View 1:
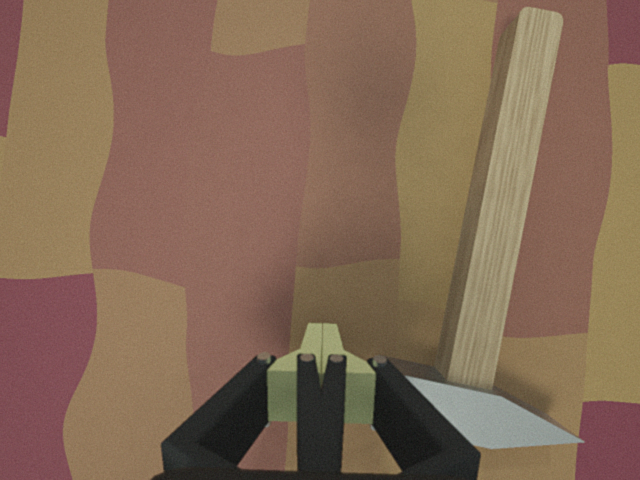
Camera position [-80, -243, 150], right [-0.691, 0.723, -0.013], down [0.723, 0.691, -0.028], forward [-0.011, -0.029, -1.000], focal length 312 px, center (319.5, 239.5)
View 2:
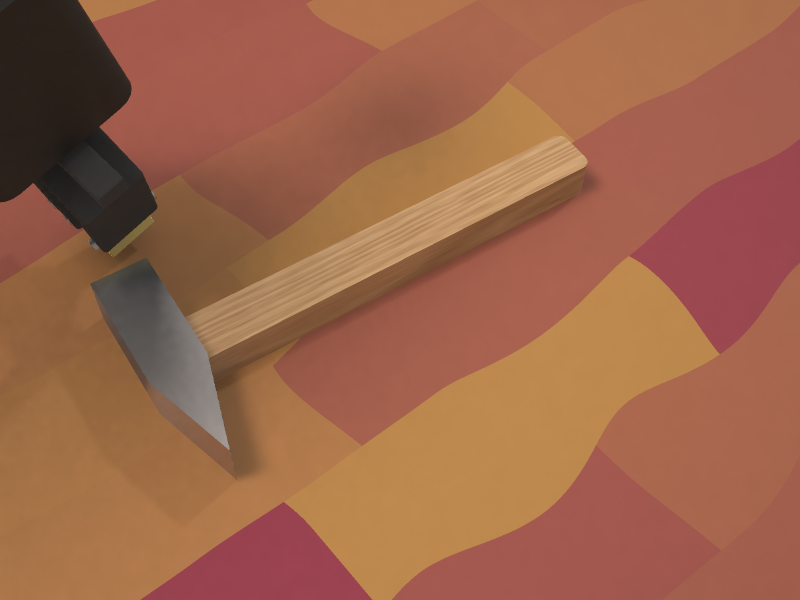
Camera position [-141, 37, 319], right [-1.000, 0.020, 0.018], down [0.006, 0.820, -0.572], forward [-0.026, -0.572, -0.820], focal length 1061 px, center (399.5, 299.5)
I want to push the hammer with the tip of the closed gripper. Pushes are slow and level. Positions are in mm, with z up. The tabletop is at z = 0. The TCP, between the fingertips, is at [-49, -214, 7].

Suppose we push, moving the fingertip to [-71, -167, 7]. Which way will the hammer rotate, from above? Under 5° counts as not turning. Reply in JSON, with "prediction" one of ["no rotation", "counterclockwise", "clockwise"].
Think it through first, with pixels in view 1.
The push goes from [322, 344] to [431, 380].
In view 1, it goes mostly right.
The center of mass is at [457, 377]. Projected to the push's height, it's at [454, 374].
The push's line passes below the center of mass.
Pushing right, below the center of mass, turns it counterclockwise.
Answer: {"prediction": "counterclockwise"}
